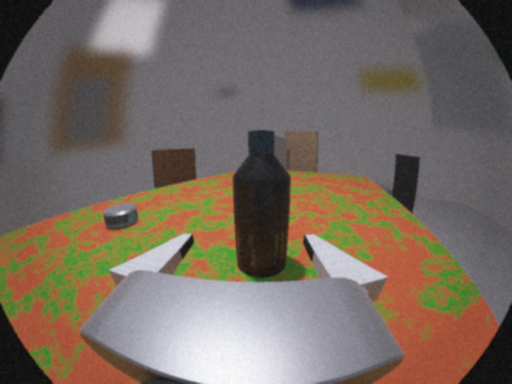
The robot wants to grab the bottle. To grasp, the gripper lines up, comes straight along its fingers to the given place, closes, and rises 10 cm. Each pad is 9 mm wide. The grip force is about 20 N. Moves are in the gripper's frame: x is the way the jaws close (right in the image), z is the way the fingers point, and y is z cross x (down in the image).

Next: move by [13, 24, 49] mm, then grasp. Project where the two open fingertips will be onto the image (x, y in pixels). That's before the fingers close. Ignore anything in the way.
[221, 236] and [302, 236]

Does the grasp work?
Yes
